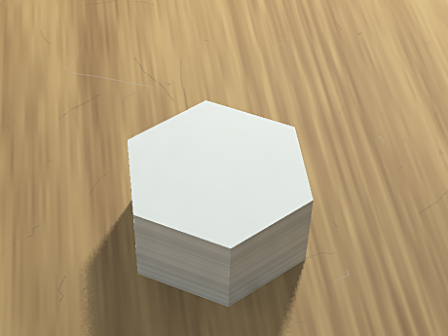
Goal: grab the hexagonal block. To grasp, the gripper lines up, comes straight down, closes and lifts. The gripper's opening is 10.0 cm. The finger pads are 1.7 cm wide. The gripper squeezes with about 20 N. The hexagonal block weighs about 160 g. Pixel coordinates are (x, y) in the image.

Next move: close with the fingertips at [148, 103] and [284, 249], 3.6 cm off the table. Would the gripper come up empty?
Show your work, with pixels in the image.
Way in: clear.
The fingers overlap it by 0.3 cm from their tips.
Width at the pads: 7.2 cm
Once gripped, the pads press on it head-on.
Weight: about 160 g
Center of mass: [216, 199], 0.2 cm horizontally from the middle of where it's gripped
The pads can hold that.
Answer: No.
